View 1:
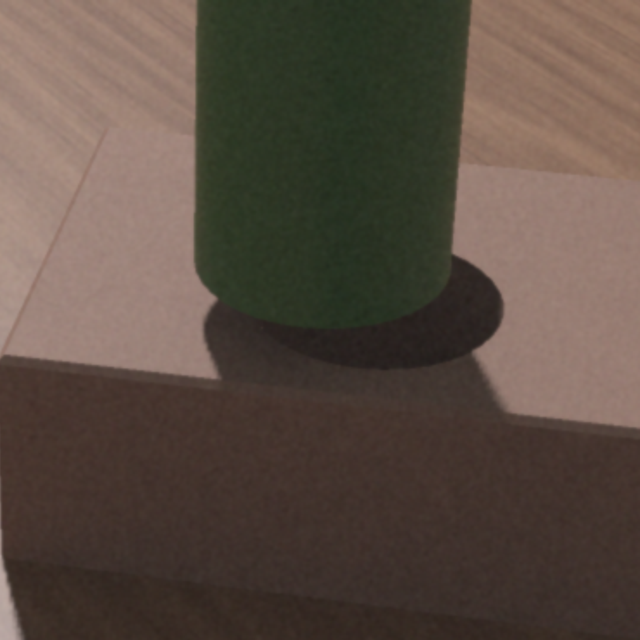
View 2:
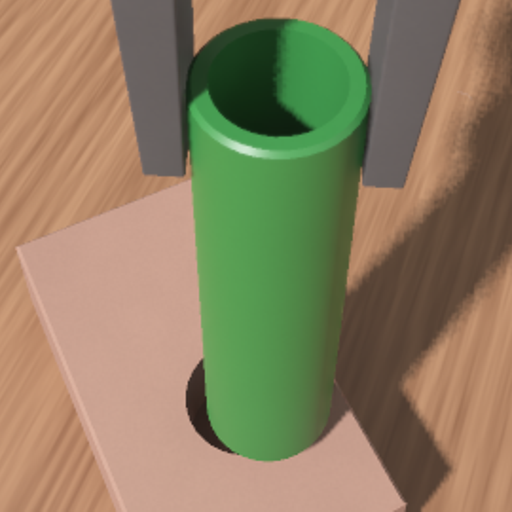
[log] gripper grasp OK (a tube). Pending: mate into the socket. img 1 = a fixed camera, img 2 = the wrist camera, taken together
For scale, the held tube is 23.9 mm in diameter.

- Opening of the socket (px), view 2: [247, 394]
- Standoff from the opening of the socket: 0.0050 m
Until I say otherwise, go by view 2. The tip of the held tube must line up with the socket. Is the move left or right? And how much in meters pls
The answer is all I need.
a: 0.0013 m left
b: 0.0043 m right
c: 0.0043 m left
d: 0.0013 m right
c
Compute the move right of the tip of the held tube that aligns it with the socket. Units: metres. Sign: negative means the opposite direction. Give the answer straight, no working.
-0.0043
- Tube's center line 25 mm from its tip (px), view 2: [271, 338]
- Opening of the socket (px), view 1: [375, 300]
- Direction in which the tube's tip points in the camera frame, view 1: [0.00, 0.81, 0.59]
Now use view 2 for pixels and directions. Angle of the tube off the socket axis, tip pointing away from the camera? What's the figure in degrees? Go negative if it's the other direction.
1
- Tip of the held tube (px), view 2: [269, 400]
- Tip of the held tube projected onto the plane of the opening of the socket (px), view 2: [268, 411]
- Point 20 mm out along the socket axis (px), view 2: [246, 346]
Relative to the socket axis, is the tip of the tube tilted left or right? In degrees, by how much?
0°
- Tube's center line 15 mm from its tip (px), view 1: [328, 115]
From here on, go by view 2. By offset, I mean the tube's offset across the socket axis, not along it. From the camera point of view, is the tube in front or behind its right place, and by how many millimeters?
In front, 3.5 mm
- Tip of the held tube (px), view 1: [322, 261]
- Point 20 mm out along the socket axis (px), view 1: [389, 109]
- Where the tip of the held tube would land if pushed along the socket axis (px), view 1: [319, 307]
